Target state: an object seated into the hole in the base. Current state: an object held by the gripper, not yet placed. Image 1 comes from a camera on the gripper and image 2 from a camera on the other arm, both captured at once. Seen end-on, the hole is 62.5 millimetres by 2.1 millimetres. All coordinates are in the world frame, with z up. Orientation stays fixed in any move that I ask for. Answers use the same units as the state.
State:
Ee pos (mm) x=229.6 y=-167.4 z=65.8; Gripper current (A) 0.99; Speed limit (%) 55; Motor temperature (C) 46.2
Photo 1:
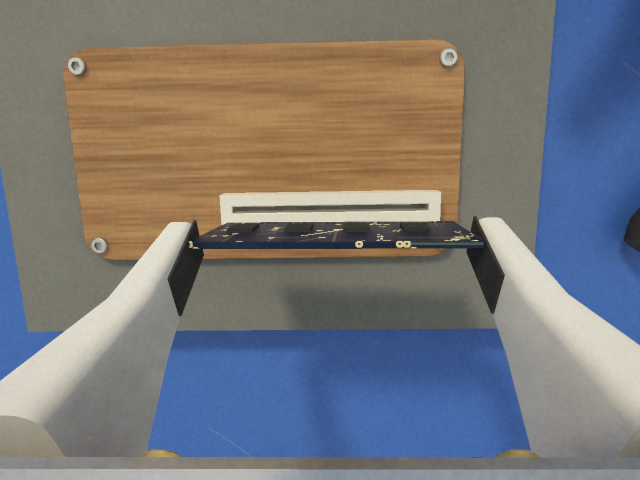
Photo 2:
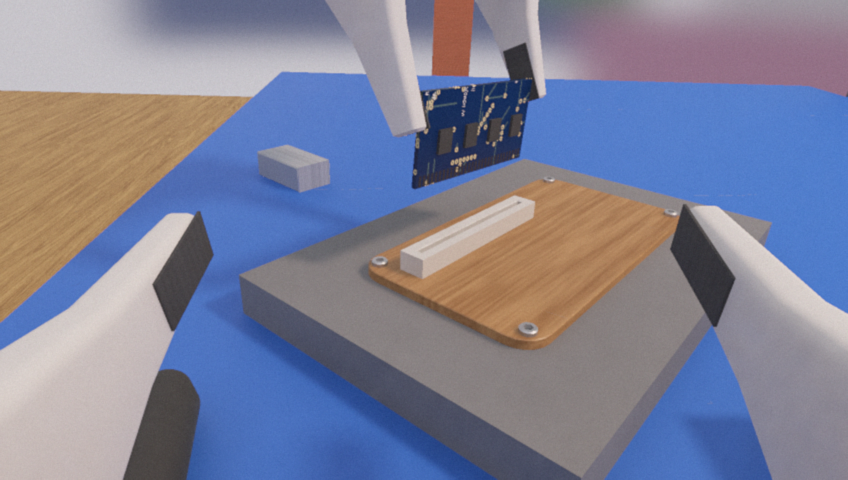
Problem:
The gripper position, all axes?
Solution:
x=229.6 y=-167.4 z=65.8
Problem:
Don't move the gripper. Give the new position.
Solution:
x=229.6 y=-167.4 z=65.8
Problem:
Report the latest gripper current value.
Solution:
0.99 A
